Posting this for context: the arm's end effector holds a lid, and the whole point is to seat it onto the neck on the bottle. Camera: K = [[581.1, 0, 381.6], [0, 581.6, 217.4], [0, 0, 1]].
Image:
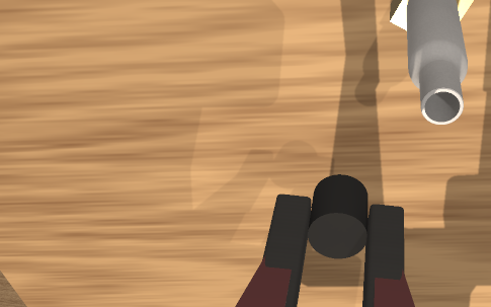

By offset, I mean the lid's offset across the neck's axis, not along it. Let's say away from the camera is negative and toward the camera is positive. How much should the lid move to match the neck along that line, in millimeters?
+29.1 mm
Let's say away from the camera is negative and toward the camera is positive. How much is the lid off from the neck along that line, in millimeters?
-29.1 mm
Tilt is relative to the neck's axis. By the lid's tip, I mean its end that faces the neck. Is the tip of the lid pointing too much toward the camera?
No
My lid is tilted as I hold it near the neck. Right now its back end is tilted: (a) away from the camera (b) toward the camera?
b
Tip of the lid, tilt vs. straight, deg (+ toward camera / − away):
-5°
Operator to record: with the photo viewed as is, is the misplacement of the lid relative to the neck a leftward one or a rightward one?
Leftward
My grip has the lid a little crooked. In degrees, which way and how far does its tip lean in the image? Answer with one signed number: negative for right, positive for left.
2°
